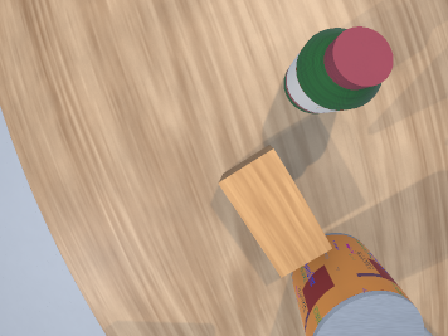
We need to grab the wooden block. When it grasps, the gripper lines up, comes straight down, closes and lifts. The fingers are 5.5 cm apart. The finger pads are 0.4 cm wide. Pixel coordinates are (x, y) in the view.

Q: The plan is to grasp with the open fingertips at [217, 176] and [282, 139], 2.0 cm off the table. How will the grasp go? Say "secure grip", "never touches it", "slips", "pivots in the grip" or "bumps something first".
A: secure grip
